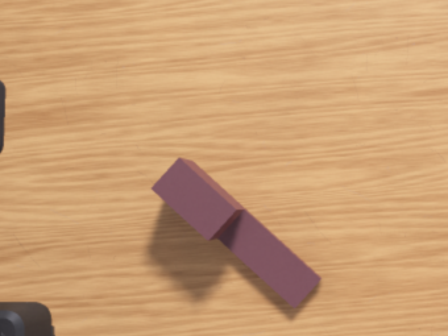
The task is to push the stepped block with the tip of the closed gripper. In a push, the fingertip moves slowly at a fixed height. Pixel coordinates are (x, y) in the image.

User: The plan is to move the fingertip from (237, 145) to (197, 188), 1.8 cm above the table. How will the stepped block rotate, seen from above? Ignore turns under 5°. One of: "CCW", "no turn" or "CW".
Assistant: CCW
